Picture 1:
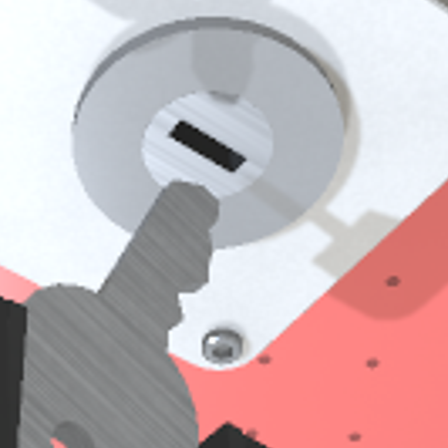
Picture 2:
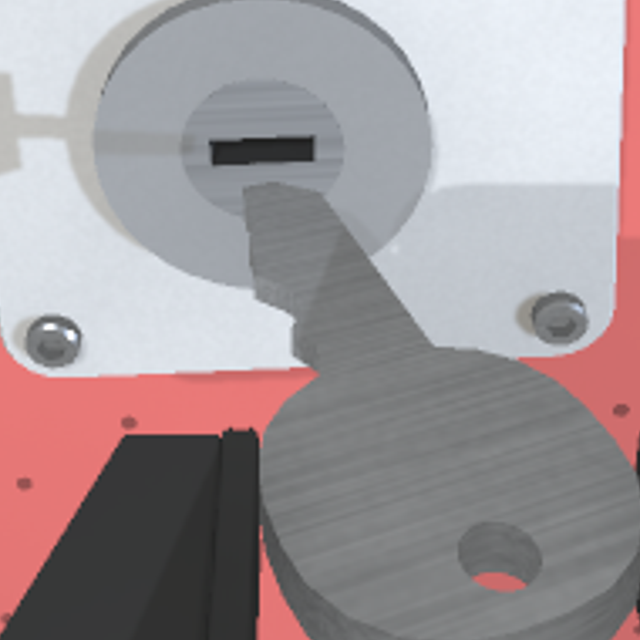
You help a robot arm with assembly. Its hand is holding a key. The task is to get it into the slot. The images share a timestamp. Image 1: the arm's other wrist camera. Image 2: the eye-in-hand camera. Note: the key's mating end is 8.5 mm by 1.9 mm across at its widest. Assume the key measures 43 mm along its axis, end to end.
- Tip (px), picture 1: (205, 198)
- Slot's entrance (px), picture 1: (207, 146)
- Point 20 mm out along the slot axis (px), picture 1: (224, 268)
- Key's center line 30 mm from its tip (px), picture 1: (104, 379)
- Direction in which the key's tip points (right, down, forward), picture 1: [0.36, -0.42, 0.83]
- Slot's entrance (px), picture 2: (262, 150)
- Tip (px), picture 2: (258, 195)
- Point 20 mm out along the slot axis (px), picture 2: (252, 321)
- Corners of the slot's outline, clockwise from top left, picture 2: (209, 140), (314, 135), (315, 161), (211, 165)
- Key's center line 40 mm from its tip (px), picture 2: (510, 599)
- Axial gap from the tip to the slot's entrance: 8 mm
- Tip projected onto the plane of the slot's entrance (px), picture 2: (261, 137)
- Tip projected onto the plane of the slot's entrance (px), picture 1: (200, 154)
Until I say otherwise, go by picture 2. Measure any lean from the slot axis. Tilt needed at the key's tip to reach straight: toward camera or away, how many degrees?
Toward, 10°
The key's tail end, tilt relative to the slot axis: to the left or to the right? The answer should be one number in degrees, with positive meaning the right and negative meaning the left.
+19
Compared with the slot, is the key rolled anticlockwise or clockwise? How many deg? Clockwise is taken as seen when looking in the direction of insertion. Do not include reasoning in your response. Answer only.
Clockwise, 3 degrees
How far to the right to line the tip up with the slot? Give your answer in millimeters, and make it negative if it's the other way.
0
